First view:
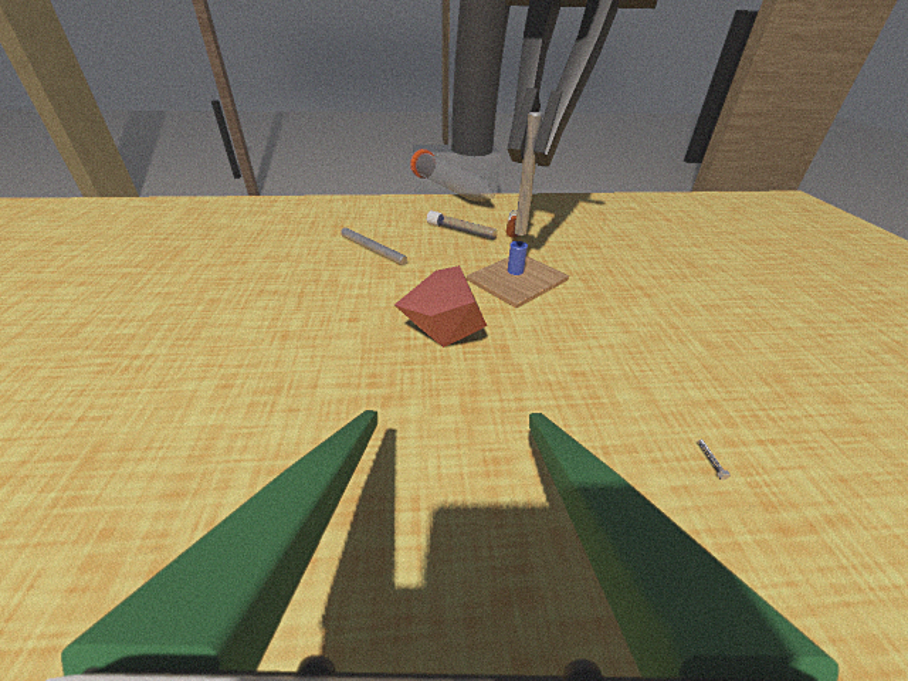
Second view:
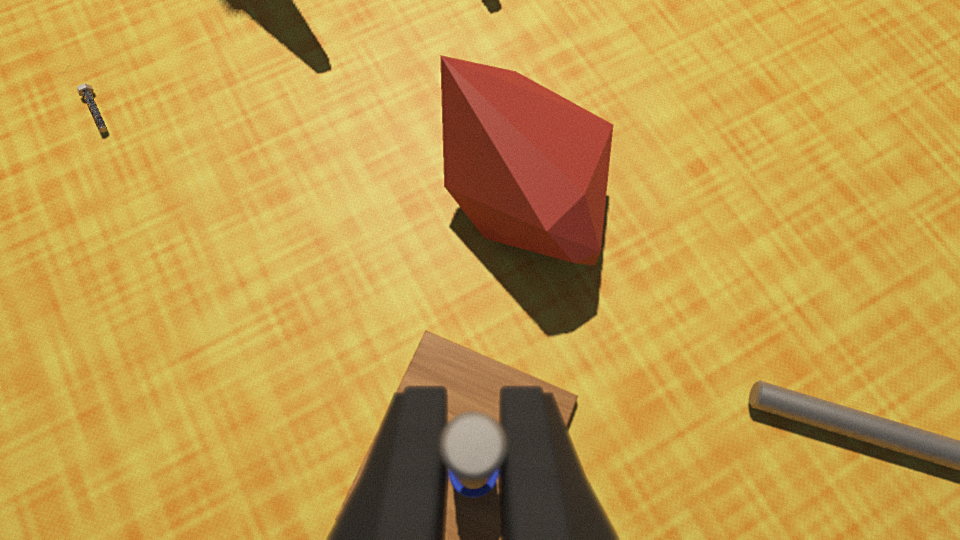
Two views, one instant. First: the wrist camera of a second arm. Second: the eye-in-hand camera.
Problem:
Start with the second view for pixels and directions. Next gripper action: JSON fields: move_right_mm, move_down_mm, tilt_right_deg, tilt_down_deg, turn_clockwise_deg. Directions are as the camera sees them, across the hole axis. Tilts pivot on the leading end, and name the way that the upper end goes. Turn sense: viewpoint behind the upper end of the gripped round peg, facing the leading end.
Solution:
{"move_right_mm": 0.1, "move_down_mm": -0.1, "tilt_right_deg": 0, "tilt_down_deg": 0, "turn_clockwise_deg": 0}
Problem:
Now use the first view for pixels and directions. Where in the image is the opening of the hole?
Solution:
[518, 244]
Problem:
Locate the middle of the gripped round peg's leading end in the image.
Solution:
[520, 233]
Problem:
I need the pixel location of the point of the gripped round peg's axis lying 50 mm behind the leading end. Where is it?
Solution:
[529, 163]
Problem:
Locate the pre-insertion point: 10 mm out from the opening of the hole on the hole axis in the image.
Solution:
[520, 232]
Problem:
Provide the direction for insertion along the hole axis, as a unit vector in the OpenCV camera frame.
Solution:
[-0.02, 0.78, 0.62]
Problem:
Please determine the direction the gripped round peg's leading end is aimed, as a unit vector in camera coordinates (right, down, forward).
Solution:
[-0.02, 0.78, 0.62]
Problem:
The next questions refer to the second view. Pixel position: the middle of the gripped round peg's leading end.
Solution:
[473, 470]
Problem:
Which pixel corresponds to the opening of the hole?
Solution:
[473, 471]
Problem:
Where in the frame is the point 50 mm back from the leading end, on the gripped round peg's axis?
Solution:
[473, 458]
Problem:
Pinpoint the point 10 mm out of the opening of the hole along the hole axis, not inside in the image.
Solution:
[473, 469]
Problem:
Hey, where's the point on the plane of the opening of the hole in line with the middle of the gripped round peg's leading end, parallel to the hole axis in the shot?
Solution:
[473, 471]
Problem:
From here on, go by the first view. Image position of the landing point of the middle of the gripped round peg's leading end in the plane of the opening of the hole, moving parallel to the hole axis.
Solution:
[519, 244]
